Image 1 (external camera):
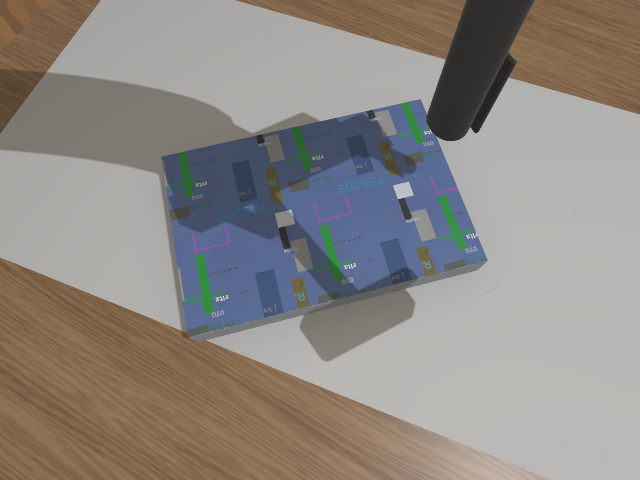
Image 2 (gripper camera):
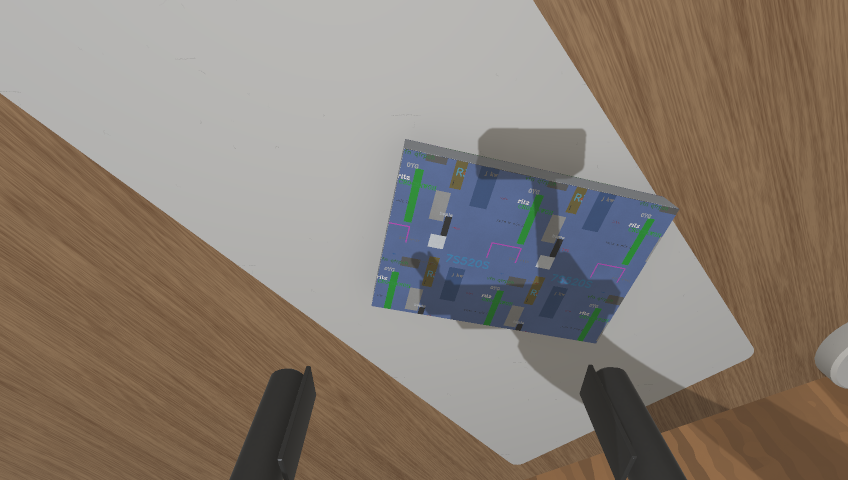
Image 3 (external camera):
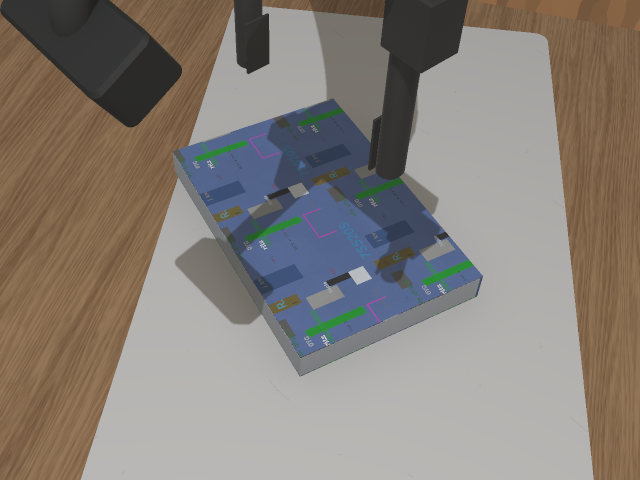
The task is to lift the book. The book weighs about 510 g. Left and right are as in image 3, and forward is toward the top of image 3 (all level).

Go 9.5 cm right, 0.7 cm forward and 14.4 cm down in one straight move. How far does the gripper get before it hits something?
All the way
